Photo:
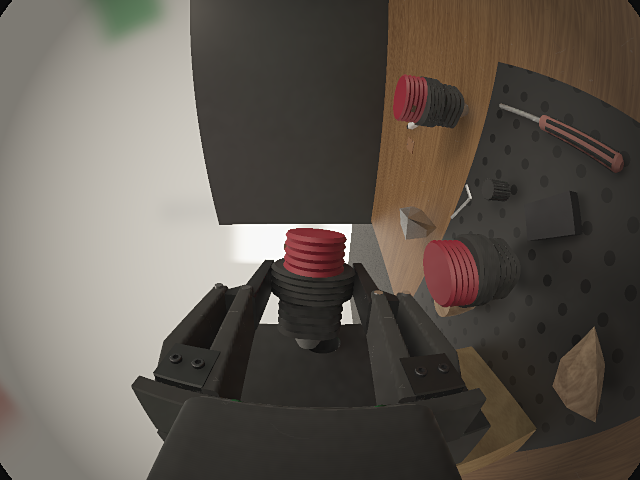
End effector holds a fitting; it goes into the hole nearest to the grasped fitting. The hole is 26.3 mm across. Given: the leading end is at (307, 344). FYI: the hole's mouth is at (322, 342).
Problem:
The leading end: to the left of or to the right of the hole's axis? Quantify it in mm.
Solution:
Left, 11.7 mm

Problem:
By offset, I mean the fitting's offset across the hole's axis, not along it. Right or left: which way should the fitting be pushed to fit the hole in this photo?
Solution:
It should be pushed to the right.

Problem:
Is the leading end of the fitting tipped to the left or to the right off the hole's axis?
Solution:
Left

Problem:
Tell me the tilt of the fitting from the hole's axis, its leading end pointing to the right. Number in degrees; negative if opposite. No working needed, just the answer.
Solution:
-4.9

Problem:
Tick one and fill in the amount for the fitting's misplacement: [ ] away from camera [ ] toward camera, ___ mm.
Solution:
Toward camera, 3.8 mm

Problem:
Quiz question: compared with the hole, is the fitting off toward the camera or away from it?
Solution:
Toward it

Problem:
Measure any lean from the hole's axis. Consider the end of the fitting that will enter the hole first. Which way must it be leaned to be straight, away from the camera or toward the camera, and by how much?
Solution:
Away from the camera, 5.4°

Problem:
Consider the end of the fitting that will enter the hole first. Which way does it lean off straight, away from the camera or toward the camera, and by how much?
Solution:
Toward the camera, 5.4°
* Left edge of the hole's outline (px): (305, 342)
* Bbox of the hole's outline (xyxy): [305, 332, 339, 352]
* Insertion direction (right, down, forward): [0.00, 0.97, 0.24]
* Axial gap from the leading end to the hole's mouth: 1.0 mm
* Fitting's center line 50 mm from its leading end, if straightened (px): (305, 286)
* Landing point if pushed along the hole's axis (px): (307, 345)
